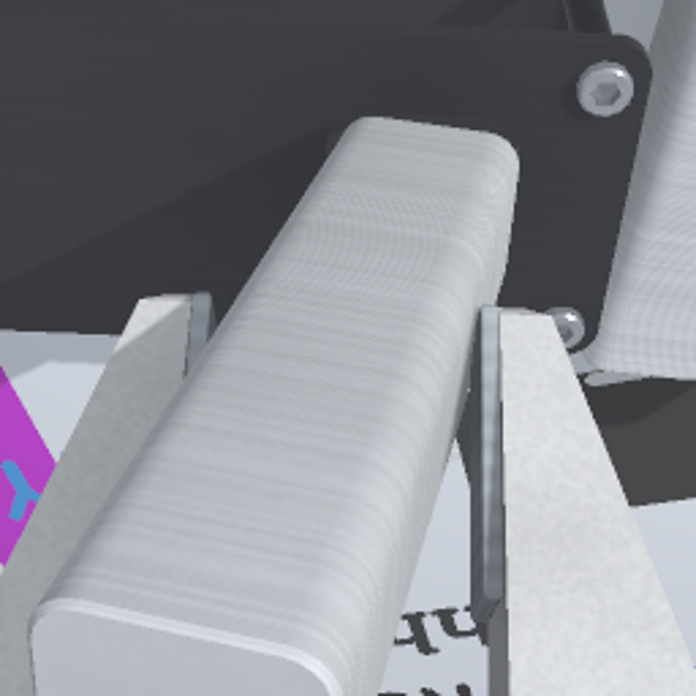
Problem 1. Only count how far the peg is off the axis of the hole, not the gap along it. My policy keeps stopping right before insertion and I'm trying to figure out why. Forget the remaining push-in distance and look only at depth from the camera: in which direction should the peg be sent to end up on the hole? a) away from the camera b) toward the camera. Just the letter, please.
a
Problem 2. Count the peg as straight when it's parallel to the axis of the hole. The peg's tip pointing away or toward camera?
away
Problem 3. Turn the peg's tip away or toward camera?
toward
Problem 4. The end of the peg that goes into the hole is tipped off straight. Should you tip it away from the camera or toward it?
toward
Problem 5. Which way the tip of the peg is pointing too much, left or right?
It points too much to the right.
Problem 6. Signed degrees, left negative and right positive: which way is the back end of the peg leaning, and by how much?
-12°
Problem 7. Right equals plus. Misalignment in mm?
0.8 mm
